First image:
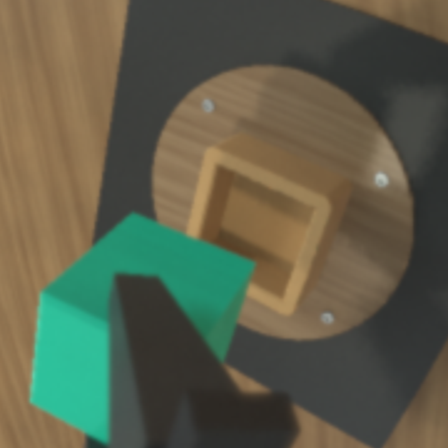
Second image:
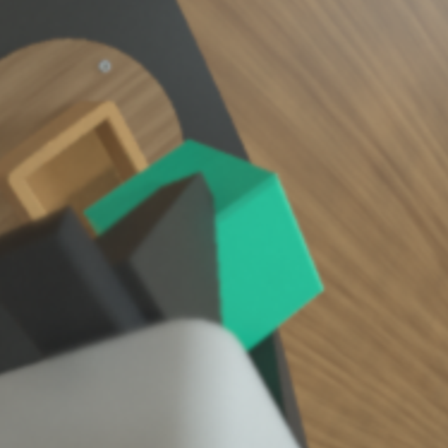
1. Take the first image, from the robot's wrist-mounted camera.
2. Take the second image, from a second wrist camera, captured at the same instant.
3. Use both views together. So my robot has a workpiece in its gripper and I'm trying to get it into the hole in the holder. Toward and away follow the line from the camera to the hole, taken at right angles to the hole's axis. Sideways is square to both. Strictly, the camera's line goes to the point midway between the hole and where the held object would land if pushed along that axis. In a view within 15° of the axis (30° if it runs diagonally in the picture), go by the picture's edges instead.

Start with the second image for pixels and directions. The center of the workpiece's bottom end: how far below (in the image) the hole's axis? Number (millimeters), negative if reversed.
2.3

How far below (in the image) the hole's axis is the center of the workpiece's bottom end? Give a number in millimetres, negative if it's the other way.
2.3

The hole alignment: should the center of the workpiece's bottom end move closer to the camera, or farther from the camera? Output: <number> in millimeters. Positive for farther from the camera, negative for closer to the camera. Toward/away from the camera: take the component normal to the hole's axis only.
-1.1

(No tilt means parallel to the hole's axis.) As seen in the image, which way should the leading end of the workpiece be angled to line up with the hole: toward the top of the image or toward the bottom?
bottom

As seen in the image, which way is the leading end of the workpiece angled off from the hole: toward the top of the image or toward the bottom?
top

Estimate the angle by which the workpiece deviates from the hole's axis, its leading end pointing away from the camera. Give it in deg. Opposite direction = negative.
5.2

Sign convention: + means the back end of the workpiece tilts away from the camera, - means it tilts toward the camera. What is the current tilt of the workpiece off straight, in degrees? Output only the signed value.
-5.2
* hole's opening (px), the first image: (250, 233)
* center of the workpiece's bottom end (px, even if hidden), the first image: (181, 289)
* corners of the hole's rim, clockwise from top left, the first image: (216, 164), (314, 209), (282, 300), (194, 254)
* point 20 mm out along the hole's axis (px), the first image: (220, 257)
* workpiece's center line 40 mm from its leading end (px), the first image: (106, 377)
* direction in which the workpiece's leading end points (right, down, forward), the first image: [0.51, -0.41, 0.76]
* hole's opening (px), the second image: (92, 190)
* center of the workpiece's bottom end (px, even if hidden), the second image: (163, 223)
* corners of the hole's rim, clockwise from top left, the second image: (25, 179), (107, 118), (152, 200), (78, 261)
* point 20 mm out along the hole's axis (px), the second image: (119, 199)
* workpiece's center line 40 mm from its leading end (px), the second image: (237, 275)
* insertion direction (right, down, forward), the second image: [-0.60, -0.27, 0.75]
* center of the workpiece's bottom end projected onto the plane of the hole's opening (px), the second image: (92, 197)
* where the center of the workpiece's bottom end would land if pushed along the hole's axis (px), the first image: (255, 229)
